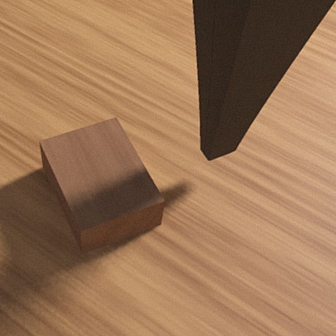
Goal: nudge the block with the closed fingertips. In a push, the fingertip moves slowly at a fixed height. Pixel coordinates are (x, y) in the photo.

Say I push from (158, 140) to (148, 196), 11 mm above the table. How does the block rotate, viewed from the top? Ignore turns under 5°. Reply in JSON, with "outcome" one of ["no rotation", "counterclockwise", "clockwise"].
{"outcome": "clockwise"}
